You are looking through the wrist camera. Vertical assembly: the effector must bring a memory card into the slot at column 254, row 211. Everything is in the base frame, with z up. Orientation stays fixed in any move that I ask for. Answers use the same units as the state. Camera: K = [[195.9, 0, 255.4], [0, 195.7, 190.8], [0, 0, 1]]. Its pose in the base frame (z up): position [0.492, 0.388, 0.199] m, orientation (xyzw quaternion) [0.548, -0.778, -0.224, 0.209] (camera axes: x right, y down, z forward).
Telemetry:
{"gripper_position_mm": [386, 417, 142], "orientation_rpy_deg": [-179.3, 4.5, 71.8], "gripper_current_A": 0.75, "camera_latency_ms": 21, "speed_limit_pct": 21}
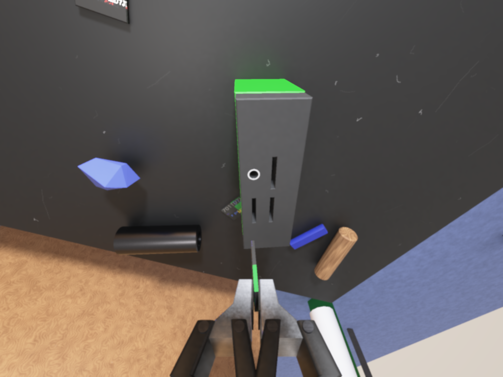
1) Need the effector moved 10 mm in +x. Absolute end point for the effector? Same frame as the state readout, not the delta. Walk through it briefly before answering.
Now at [386, 417, 142]
Move by [10, 0, 0]
x: 386 + 10 = 396
y: 417 + 0 = 417
z: 142 + 0 = 142
=> [396, 417, 142]
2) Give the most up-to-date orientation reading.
[-179.3, 4.5, 71.8]
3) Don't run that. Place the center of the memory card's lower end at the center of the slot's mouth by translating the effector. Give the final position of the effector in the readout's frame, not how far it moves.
[392, 412, 110]
